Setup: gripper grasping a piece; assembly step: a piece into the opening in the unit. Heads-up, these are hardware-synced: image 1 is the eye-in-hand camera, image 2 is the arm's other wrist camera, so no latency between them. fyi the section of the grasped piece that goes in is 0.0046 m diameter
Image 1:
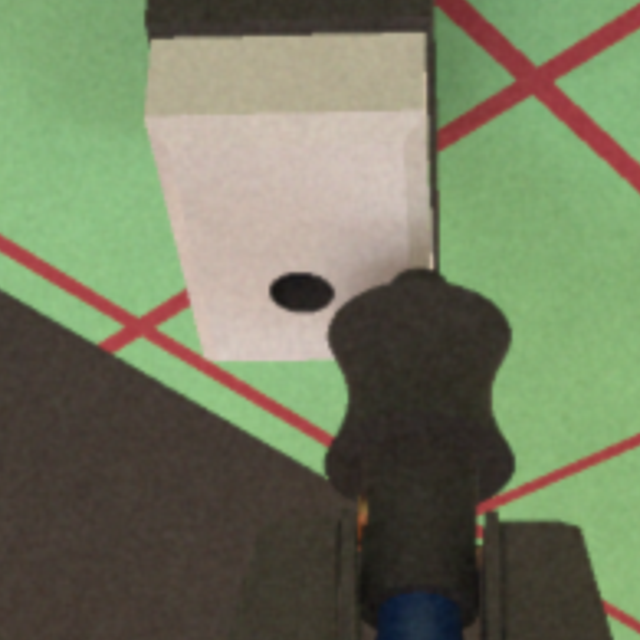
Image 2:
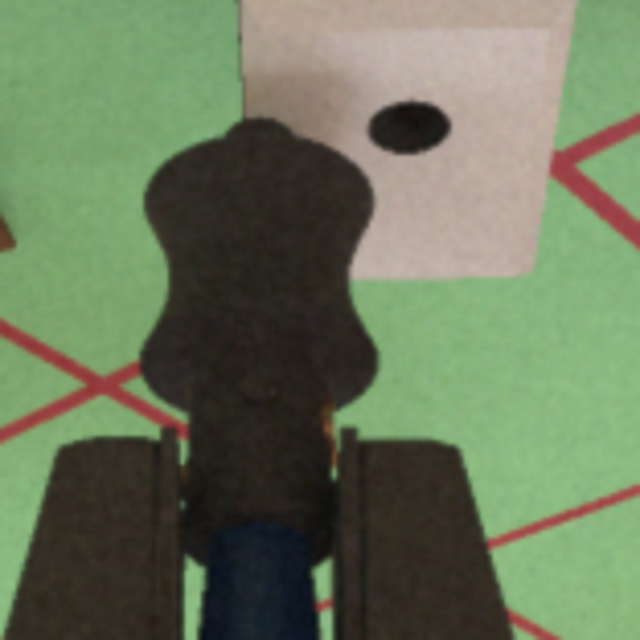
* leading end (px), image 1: [419, 286]
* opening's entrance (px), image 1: [301, 293]
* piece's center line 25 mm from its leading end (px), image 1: [419, 579]
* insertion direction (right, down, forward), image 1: [0.00, -0.90, 0.43]
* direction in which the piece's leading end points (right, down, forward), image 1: [0.00, -0.90, 0.43]
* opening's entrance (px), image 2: [409, 128]
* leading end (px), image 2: [259, 140]
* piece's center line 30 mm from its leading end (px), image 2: [259, 587]
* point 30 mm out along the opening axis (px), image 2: [427, 577]
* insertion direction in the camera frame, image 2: [0.00, -0.90, 0.43]
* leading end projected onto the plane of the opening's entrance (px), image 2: [259, 138]
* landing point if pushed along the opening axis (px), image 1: [419, 284]

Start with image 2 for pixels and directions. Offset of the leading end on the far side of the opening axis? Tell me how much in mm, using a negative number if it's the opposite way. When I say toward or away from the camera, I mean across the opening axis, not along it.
1

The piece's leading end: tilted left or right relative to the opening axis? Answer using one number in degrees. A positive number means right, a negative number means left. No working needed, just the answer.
0

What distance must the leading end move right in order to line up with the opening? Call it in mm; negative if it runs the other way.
9

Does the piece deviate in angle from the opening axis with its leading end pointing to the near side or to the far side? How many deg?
0 deg

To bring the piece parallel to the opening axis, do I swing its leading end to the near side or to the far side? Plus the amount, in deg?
0 deg

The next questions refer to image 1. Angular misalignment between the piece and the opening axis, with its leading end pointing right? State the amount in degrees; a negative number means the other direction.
0

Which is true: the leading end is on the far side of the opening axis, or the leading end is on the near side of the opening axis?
near side

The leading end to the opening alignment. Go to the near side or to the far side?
far side
